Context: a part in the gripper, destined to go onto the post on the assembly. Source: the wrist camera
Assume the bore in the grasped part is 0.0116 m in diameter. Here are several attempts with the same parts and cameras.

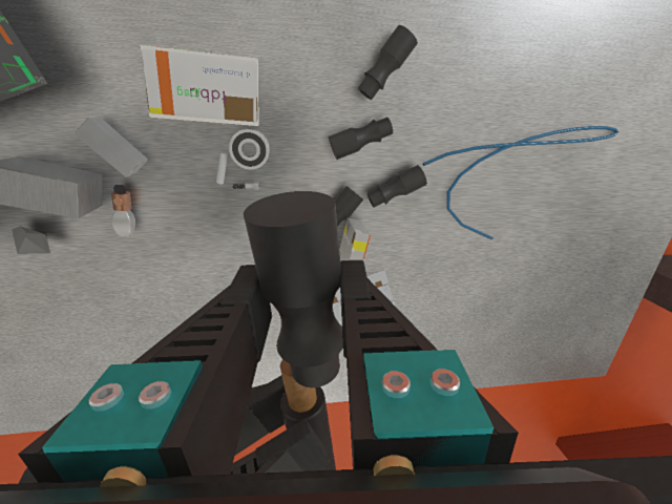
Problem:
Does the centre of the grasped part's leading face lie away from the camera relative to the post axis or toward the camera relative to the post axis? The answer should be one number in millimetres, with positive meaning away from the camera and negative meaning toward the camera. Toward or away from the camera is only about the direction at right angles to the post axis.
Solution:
-5.3
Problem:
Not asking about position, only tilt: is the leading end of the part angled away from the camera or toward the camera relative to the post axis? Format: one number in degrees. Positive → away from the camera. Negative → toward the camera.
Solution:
0
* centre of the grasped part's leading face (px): (315, 367)
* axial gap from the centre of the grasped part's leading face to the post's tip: 1.6 mm

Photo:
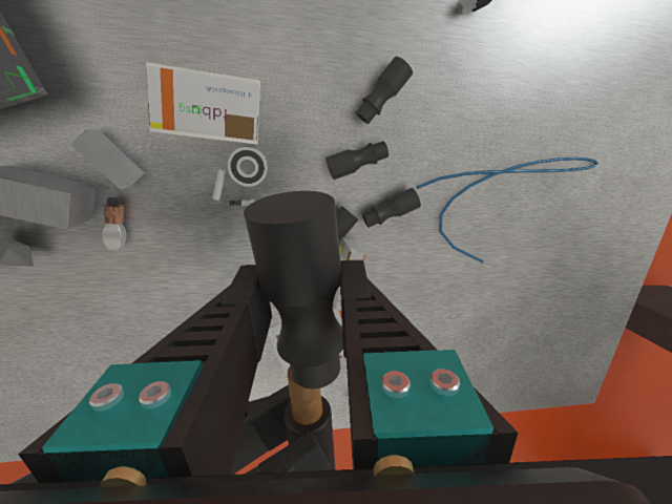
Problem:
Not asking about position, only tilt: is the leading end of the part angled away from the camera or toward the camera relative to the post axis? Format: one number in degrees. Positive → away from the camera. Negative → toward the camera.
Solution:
3
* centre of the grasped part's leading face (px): (316, 368)
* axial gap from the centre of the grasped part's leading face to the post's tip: 0.7 mm

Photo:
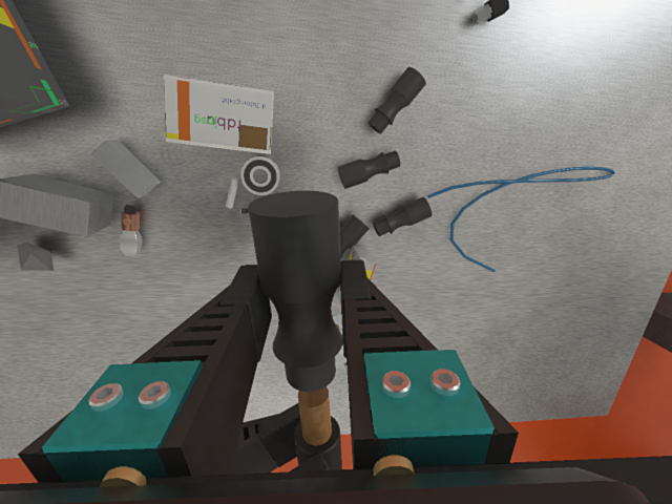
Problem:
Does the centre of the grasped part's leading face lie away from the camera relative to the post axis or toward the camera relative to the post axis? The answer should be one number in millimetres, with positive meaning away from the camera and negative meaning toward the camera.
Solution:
0.0
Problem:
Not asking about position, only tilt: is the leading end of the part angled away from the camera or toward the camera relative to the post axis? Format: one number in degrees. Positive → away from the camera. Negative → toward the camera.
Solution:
0
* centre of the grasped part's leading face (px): (311, 372)
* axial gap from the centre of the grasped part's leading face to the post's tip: 10.6 mm

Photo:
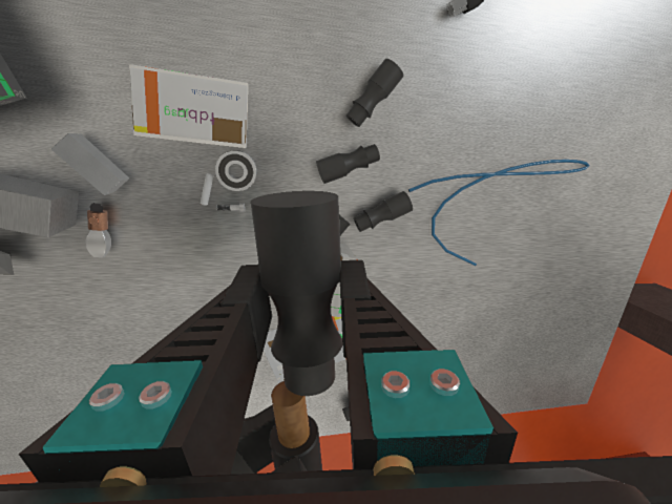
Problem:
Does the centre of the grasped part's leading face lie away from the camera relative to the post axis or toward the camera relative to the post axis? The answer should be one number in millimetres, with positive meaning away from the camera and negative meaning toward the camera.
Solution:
1.5
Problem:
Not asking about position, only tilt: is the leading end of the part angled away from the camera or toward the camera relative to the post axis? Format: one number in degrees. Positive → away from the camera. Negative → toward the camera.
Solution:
-5
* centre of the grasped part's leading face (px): (309, 377)
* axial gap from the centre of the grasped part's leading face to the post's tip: 3.4 mm

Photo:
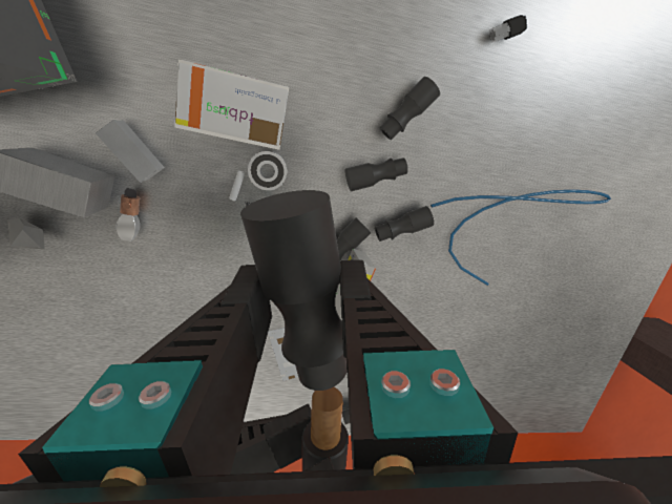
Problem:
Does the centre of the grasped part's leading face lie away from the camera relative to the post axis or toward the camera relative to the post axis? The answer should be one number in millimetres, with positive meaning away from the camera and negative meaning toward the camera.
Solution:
1.7
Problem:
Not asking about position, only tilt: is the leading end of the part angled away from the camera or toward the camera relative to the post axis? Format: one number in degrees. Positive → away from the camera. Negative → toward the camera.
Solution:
1
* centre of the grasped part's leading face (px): (322, 370)
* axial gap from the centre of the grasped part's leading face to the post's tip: 11.3 mm

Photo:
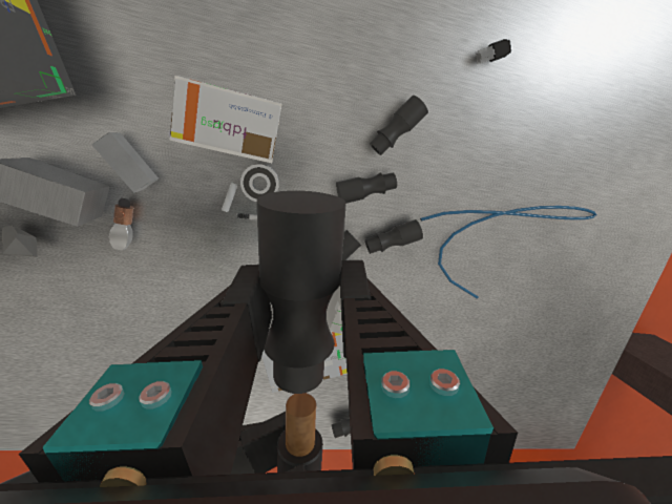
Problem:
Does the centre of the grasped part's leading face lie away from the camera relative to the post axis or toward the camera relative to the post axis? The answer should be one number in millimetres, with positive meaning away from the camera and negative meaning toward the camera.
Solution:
-1.5
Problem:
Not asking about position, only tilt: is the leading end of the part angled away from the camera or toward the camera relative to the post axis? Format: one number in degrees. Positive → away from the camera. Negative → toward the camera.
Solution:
0
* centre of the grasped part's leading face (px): (298, 374)
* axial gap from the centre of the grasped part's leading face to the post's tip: 15.8 mm

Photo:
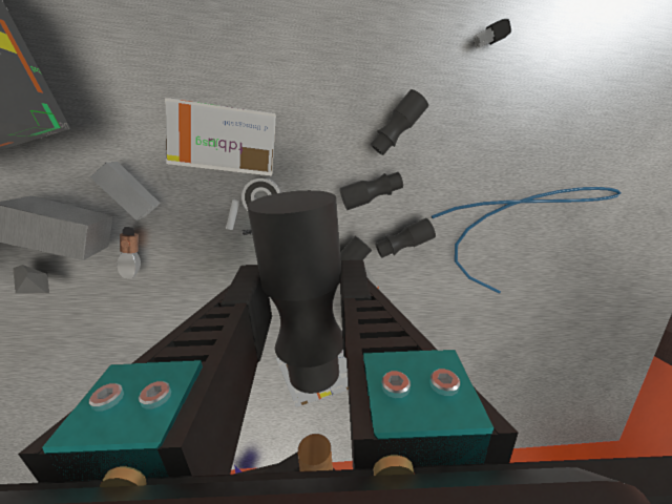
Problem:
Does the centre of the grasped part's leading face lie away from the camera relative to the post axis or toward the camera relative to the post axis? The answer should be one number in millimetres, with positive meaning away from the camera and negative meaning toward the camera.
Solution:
12.4
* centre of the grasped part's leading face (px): (314, 374)
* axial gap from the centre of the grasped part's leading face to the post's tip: 20.3 mm

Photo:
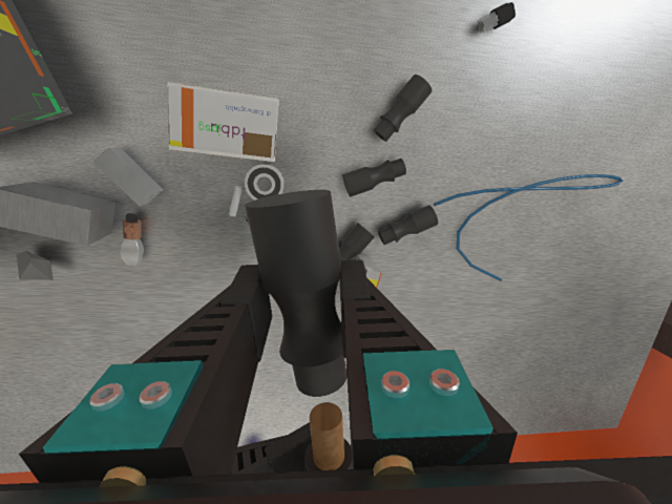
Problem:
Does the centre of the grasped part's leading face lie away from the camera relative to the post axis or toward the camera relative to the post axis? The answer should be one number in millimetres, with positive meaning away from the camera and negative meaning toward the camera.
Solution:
4.5
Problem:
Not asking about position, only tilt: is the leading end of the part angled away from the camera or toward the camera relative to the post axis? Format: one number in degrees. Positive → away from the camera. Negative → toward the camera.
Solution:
-7
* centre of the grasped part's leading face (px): (321, 378)
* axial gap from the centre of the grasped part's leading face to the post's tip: 12.4 mm
